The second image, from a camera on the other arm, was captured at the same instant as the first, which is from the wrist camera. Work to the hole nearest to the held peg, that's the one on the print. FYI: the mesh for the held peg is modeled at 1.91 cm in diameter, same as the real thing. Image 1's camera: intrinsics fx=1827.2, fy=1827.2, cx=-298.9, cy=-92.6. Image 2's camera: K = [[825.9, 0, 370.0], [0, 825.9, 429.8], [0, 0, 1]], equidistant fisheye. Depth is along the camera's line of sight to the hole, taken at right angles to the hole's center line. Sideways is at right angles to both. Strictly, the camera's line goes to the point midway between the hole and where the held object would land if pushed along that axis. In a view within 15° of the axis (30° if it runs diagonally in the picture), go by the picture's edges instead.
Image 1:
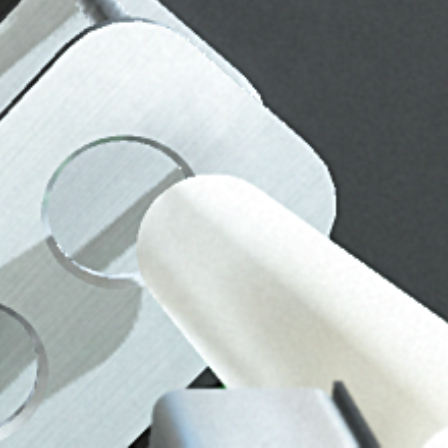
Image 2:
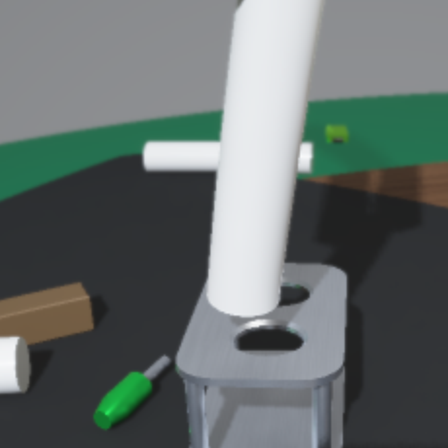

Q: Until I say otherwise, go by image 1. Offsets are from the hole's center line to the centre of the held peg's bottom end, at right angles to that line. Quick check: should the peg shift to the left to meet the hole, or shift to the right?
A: It should shift to the left.
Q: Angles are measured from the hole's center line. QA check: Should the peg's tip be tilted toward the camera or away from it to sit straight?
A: The tip should be tilted 9° toward the camera.
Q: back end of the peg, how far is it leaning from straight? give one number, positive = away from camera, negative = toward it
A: -9°
